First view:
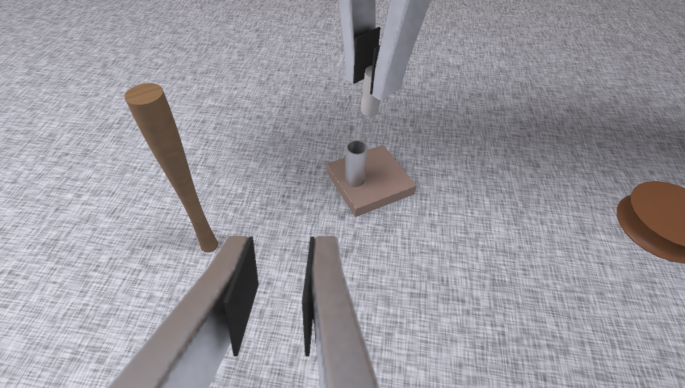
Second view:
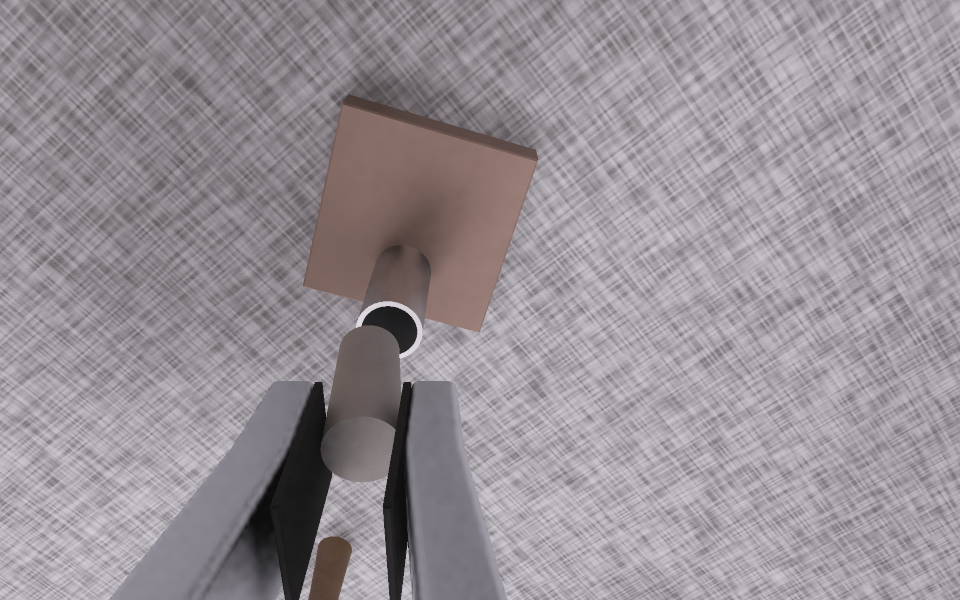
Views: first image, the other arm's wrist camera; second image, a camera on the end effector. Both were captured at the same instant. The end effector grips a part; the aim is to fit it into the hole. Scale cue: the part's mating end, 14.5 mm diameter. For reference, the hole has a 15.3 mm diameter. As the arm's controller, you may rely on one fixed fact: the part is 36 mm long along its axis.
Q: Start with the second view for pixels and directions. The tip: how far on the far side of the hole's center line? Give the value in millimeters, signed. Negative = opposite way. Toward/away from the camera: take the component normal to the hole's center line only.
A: -11.4

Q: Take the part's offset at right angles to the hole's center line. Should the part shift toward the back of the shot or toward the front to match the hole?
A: Toward the back

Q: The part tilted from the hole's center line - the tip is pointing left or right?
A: Left

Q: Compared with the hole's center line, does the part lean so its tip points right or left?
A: Left

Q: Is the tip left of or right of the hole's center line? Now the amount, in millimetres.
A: Left, 3.6 mm

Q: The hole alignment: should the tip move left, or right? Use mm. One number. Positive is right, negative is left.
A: 3.6

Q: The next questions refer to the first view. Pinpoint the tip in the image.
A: (369, 110)

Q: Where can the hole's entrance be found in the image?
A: (356, 147)

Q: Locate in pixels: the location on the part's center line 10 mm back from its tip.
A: (371, 100)

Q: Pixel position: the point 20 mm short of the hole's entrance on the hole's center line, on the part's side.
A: (358, 128)

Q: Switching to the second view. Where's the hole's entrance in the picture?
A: (389, 331)

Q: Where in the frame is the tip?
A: (369, 351)

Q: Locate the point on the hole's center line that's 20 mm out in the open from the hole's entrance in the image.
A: (380, 369)

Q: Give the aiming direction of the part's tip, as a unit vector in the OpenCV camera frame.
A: [-0.09, -0.46, 0.88]

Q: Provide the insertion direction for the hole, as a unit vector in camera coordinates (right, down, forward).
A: [0.00, -0.44, 0.90]

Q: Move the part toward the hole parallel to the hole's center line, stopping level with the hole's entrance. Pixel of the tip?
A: (384, 291)

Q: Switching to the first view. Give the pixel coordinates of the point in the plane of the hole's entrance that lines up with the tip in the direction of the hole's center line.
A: (366, 140)
